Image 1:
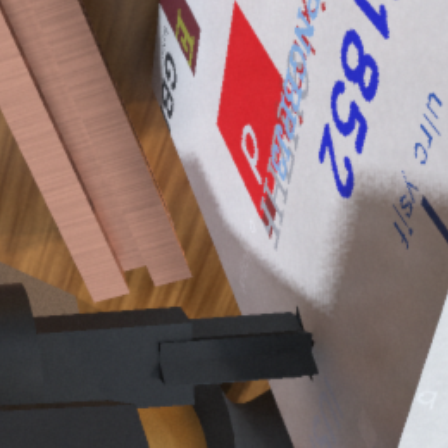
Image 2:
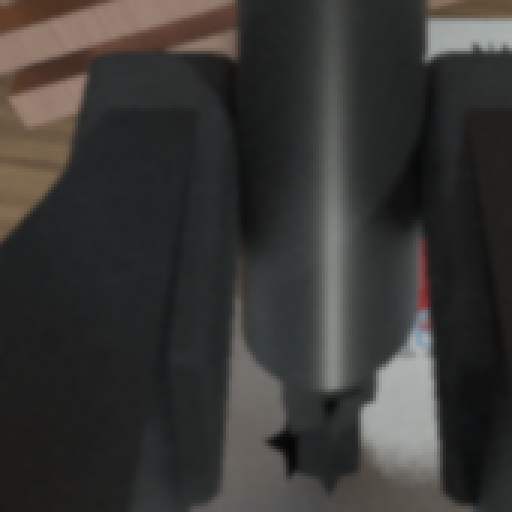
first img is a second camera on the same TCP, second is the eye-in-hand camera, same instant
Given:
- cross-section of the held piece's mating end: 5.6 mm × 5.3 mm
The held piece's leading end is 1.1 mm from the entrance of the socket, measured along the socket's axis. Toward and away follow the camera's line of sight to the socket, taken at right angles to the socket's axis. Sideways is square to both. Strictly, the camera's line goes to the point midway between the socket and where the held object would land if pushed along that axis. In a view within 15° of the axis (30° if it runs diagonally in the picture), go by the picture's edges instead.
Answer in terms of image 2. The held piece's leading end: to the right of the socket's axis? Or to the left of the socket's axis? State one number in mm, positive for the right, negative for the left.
2.6
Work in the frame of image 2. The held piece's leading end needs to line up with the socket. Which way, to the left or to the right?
Left
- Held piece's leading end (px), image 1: [303, 346]
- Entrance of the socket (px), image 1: [300, 343]
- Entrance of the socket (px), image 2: [300, 441]
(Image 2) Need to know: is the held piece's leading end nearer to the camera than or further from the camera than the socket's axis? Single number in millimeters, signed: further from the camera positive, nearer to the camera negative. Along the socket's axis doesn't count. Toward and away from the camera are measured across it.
-2.5
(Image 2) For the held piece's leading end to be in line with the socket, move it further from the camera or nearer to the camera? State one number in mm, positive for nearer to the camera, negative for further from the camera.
-2.5
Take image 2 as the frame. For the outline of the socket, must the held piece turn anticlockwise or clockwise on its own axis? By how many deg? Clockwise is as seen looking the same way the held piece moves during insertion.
Clockwise, 20 degrees
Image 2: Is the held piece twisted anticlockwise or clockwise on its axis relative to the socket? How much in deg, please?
Anticlockwise, 20 degrees
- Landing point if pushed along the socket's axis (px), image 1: [316, 346]
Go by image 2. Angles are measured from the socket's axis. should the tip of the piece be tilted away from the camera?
no
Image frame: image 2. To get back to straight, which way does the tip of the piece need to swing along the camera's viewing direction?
Toward the camera
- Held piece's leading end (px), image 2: [328, 462]
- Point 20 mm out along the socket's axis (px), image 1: [82, 342]
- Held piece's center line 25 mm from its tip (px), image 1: [25, 366]
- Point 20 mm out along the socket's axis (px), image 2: [297, 297]
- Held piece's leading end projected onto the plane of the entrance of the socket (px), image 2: [328, 470]
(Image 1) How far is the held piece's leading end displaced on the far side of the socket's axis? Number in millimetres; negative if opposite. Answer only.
-3.6
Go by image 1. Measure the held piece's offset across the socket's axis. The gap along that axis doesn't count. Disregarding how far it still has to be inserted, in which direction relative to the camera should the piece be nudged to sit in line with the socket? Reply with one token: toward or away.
away
